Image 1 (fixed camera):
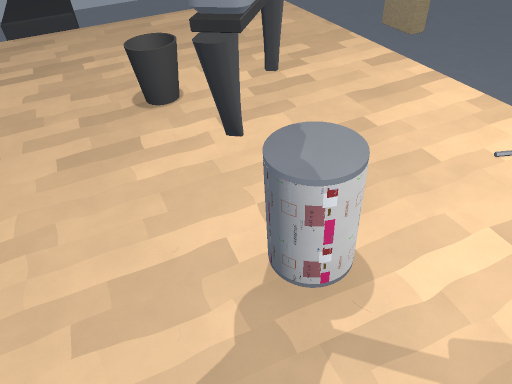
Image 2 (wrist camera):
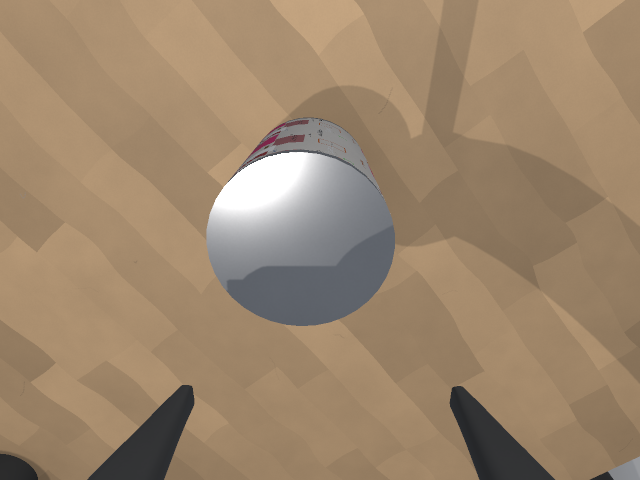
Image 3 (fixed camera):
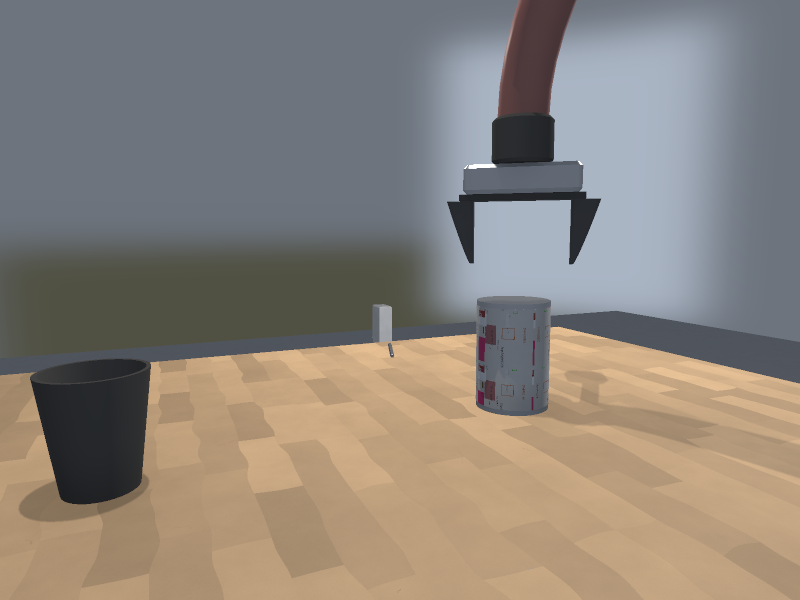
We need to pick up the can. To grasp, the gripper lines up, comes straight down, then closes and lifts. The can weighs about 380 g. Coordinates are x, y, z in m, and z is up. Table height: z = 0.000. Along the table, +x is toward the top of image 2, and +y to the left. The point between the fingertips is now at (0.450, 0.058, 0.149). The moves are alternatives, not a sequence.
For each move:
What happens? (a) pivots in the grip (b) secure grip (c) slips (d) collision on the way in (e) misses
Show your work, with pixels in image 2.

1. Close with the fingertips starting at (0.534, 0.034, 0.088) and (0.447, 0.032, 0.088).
Open fingertips: (382, 118) and (376, 308)
Their height above the table: 0.088 m
Way in: clear.
The fingers overlap it by 0.022 m from their tips.
They meet a corner or a slope.
That's too steep for friction to hold.
Answer: c

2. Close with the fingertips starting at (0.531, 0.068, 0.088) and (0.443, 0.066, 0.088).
Open fingertips: (298, 128) and (305, 314)
Their height above the table: 0.088 m
Way in: clear.
The fingers overlap it by 0.022 m from their tips.
Width at the pads: 0.073 m
Once gripped, the pads press on it head-on.
Weight: about 380 g
Center of mass: (305, 204), 0.000 m horizontally from the middle of where it's gripped
The pads can hold that.
Answer: b

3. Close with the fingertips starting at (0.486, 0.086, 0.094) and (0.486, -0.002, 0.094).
Open fingertips: (256, 236) and (461, 237)
Their height above the table: 0.094 m
Way in: a finger hits the can at (245, 241).
Answer: d

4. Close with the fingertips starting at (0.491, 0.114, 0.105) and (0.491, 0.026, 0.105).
Open fingertips: (183, 234) and (401, 234)
Their height above the table: 0.105 m
Way in: clear.
The fingers overlap it by 0.005 m from their tips.
Width at the pads: 0.073 m
Once gripped, the pads press on it head-on.
Weight: about 380 g
Center of mass: (305, 204), 0.003 m horizontally from the middle of where it's gripped
The pads can hold that.
Answer: b

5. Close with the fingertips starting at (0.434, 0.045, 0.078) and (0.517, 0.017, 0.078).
Open fingertips: (348, 320) and (416, 157)
Their height above the table: 0.078 m
Way in: clear.
The fingers overlap it by 0.032 m from their tips.
They meet a corner or a slope.
That's too steep for friction to hold.
Answer: c

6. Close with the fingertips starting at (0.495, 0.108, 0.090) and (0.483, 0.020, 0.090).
Open fingertips: (207, 213) and (407, 240)
Their height above the table: 0.090 m
Way in: clear.
The fingers overlap it by 0.020 m from their tips.
Width at the pads: 0.073 m
Once gripped, the pads press on it head-on.
Weight: about 380 g
Center of mass: (305, 204), 0.002 m horizontally from the middle of where it's gripped
The pads can hold that.
Answer: b
